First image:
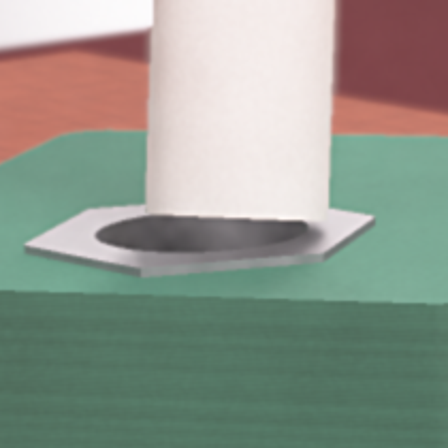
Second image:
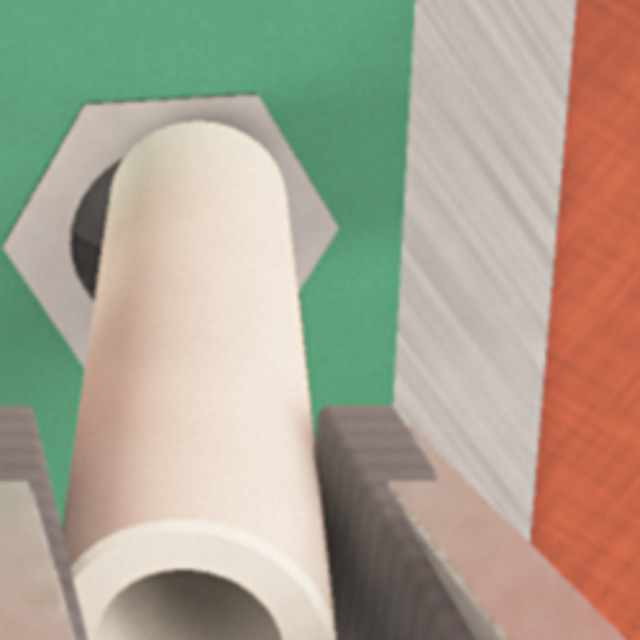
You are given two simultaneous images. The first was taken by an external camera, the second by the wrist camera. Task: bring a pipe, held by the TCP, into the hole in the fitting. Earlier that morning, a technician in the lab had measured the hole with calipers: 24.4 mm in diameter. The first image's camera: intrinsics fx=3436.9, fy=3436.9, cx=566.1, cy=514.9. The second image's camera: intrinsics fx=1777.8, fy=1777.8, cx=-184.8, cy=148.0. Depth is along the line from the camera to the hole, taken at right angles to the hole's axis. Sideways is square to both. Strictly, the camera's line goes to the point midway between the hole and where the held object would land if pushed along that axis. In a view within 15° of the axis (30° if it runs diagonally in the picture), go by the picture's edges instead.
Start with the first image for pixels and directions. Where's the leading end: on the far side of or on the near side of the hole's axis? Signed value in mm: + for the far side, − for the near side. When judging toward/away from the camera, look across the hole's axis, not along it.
-4

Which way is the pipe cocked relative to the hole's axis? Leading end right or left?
left

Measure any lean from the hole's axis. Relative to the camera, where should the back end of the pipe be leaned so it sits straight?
Toward the camera

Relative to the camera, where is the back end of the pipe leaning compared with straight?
Away from the camera
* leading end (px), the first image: [236, 217]
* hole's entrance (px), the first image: [201, 230]
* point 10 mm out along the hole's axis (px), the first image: [197, 143]
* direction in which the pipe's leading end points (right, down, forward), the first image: [-0.04, 1.00, 0.09]
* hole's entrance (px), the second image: [170, 237]
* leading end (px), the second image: [197, 203]
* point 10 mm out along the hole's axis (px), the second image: [186, 271]
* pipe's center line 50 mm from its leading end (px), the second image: [193, 394]
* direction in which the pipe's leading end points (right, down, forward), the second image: [0.20, -0.33, 0.92]
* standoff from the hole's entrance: 2 mm
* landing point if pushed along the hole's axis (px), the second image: [193, 196]
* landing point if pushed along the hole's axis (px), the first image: [237, 236]
